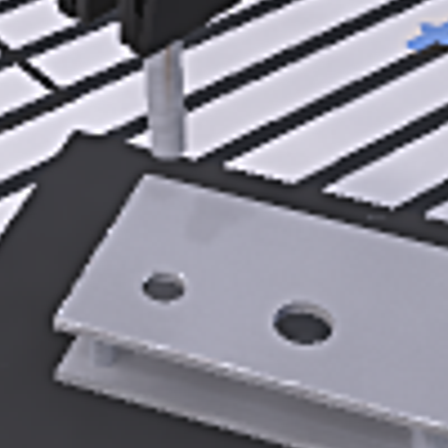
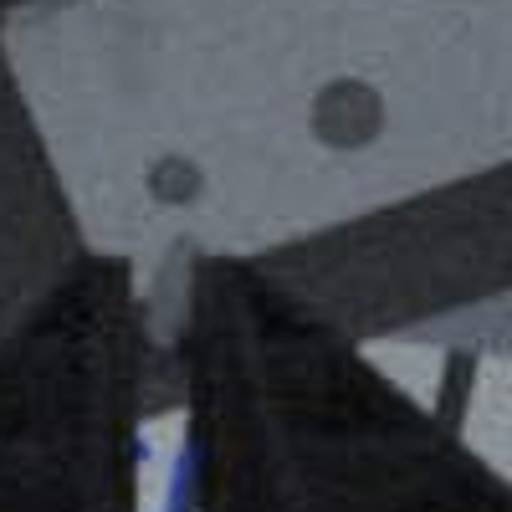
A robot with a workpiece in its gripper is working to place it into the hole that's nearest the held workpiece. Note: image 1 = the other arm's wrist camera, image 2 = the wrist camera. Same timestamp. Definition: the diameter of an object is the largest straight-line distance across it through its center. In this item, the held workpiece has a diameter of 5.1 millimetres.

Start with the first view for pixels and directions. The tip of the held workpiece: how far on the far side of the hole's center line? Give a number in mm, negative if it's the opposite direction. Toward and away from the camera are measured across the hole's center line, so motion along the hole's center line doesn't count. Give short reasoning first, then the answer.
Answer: The first view: tip at [169, 152], hole at [164, 285]
The second view: tip at [185, 253], hole at [174, 180]
Let g be the gap along the axis, d the offset away from the first view's camera, and s the offset to the right in the first view
s ≈ 0.4 mm
In the first view it looks 18.4 mm out along the axis: 0.75 g + 0.67 d = 18.4
In the second view it looks 7.7 mm out along the axis: 0.34 g - 0.78 d - 0.52 s = 7.7
Solving: g = 24.2 mm, d = 0.4 mm
Answer: +0.4
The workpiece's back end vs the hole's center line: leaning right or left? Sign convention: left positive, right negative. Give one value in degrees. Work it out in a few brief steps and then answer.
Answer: Tip at [169, 152]
10 mm back along its center line: [164, 85]
If it were straight, that would be at [170, 90]
The difference has a component of 5.7 px left
At about 7.48 px/mm, that's 5.7 / 7.48 = 0.8 mm
Its back end leans asin(0.8 / 10) = 5° that way, so its tip points right
Answer: +5
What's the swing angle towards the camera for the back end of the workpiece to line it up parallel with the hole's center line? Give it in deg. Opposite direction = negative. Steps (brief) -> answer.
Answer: Tip at [169, 152]
10 mm back along its center line: [164, 85]
If it were straight, that would be at [170, 90]
The difference has a component of 5.4 px away from the camera
At about 4.37 px/mm, that's 5.4 / 4.37 = 1.2 mm
Its back end leans asin(1.2 / 10) = 7° that way, so its tip points towards the camera
Answer: +7
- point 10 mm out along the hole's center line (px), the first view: [165, 234]
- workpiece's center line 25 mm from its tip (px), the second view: [161, 350]
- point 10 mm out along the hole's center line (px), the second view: [178, 210]
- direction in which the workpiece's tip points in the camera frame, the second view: [0.14, -0.21, 0.97]
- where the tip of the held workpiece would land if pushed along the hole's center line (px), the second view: [174, 176]
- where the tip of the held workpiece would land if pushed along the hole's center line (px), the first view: [166, 283]
